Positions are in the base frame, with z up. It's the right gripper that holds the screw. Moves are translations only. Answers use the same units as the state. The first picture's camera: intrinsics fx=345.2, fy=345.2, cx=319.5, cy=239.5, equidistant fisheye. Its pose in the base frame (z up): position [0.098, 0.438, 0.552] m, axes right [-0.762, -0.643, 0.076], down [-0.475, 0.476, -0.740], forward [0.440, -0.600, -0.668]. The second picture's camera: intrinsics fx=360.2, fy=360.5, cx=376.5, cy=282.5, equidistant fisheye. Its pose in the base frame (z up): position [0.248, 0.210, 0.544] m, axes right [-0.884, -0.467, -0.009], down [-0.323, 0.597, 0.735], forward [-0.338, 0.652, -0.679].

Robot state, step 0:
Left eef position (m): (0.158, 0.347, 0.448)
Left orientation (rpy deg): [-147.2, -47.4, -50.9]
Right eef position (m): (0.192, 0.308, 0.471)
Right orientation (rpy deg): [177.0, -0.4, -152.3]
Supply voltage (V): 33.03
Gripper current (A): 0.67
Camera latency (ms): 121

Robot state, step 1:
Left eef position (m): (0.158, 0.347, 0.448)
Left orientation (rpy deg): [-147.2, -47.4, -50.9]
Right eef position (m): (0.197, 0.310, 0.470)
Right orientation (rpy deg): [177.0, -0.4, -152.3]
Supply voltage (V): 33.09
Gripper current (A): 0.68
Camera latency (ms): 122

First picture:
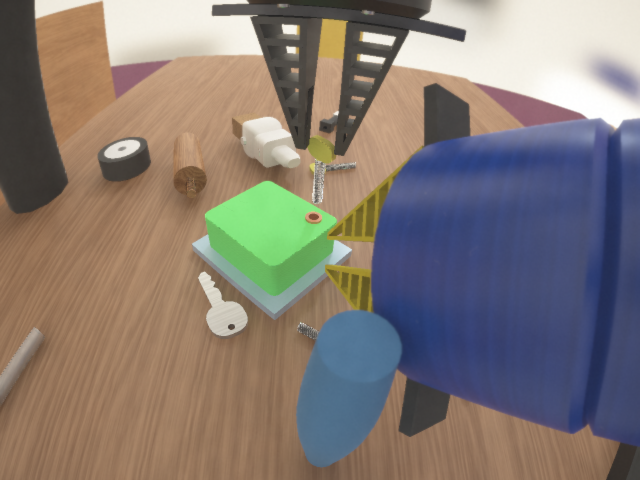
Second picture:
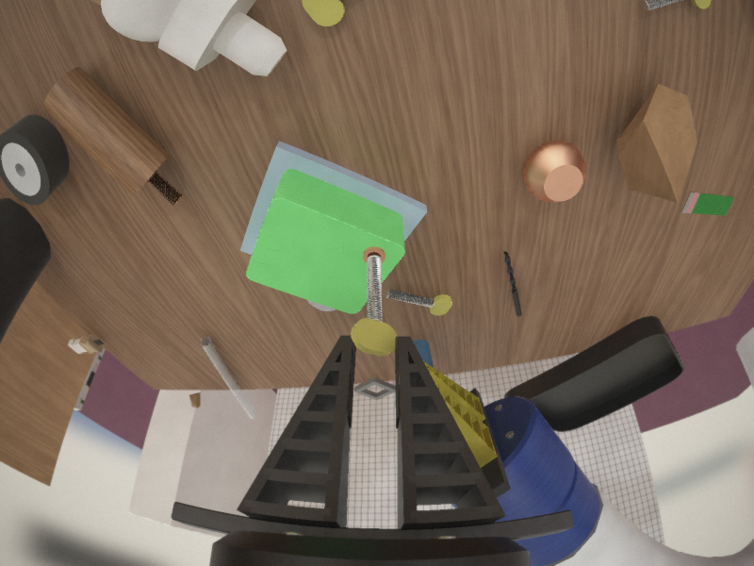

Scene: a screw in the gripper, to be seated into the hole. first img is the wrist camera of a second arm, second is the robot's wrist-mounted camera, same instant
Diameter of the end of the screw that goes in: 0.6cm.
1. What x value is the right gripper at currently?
0.197

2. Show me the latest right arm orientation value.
[177.0, -0.4, -152.3]

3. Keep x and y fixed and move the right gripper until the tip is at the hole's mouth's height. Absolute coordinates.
(0.197, 0.310, 0.462)

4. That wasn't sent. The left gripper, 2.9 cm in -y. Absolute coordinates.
(0.158, 0.318, 0.448)
